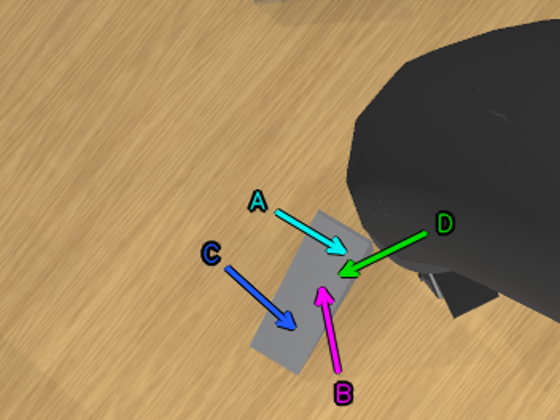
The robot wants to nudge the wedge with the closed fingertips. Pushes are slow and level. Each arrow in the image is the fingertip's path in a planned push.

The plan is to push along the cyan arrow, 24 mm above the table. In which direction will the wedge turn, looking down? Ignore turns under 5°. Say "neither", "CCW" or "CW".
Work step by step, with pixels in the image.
The push goes from (277, 212) to (343, 251).
In the image, it goes mostly right.
The center of mass is at (320, 277).
The push's line passes above the center of mass.
Pushing right, above the center of mass, turns it clockwise.
Answer: CW
